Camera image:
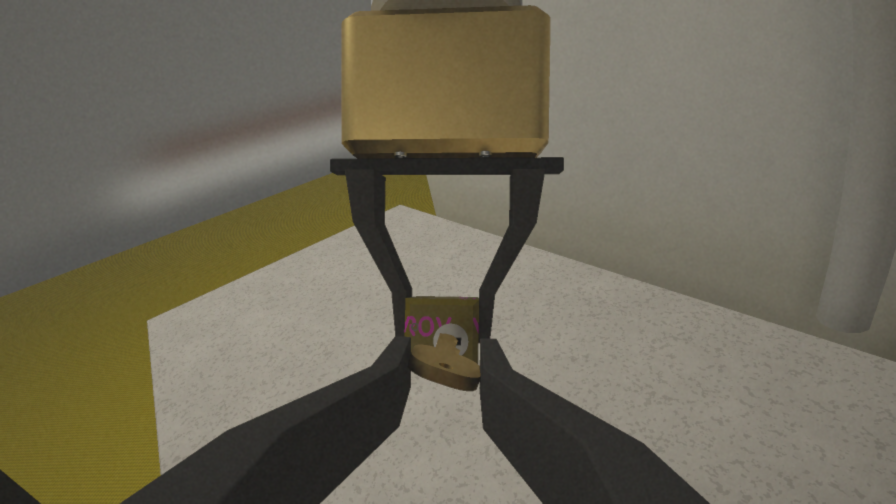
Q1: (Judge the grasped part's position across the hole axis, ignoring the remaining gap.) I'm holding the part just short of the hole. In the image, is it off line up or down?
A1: up
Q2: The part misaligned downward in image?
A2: No
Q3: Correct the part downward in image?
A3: Yes
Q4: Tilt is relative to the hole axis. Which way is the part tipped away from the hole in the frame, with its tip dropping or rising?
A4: rising
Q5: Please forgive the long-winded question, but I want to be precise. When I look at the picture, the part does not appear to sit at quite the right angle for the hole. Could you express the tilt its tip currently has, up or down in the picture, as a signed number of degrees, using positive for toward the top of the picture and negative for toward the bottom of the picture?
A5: +4°
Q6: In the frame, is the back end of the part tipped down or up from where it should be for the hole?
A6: down
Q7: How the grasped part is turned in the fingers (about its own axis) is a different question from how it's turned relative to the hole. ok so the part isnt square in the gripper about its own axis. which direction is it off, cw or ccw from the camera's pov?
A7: cw
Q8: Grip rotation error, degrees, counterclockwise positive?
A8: -17°
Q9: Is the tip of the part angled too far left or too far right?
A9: Too far left
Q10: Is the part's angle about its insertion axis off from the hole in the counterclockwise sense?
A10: No.
